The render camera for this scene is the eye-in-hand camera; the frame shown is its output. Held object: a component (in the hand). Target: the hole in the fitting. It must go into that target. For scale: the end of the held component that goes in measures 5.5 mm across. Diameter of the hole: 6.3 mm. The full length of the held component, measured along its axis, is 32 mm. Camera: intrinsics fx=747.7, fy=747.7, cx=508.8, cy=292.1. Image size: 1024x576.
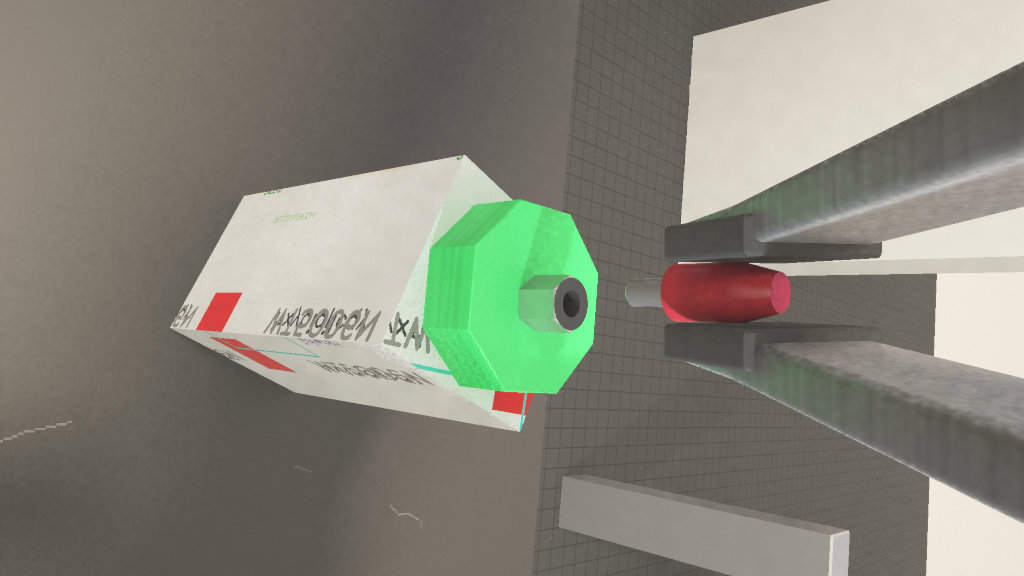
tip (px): (630, 292)
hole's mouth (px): (571, 303)
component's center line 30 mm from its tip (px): (771, 292)
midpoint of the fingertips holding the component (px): (725, 292)
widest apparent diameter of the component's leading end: 19 px
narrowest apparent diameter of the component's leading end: 12 px
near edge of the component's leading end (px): (625, 292)
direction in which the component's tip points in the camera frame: [-0.69, 0.00, 0.73]

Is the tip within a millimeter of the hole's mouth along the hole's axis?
no
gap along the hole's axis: 21 mm
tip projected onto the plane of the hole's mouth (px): (550, 292)
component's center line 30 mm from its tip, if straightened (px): (775, 292)

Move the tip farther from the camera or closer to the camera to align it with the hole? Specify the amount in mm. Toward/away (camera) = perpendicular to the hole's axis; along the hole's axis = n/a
farther, 7 mm

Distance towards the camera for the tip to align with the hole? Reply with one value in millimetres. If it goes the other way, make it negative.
-7

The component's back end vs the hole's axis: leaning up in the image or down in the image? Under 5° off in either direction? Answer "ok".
ok

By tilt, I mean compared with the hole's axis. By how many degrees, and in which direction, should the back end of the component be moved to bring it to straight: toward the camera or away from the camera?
3°, away from the camera
